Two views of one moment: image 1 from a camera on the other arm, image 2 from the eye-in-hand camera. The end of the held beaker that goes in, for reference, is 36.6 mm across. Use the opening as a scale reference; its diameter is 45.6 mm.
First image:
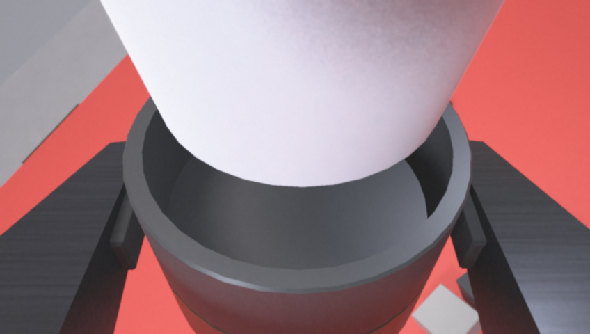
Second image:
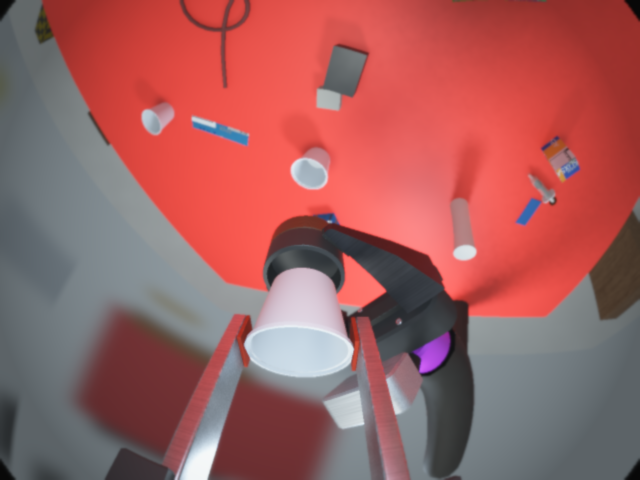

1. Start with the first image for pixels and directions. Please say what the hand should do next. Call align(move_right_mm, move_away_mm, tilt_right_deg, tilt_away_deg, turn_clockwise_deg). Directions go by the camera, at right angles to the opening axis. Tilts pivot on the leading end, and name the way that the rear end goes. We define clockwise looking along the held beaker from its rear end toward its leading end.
align(-0.4, 0.4, 0, 0, 0)
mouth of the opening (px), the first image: [297, 131]
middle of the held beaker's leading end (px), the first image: [300, 77]
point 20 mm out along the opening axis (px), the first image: [298, 8]
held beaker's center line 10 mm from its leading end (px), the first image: [301, 7]
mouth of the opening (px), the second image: [303, 279]
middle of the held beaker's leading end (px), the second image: [303, 291]
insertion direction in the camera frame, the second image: [0.00, -0.57, 0.82]
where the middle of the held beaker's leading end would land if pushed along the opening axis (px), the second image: [304, 279]
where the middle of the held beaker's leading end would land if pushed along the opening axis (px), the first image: [300, 133]
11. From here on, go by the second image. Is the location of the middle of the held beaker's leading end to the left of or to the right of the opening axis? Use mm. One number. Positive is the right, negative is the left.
1
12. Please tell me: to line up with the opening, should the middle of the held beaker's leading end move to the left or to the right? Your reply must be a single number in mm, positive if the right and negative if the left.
-1
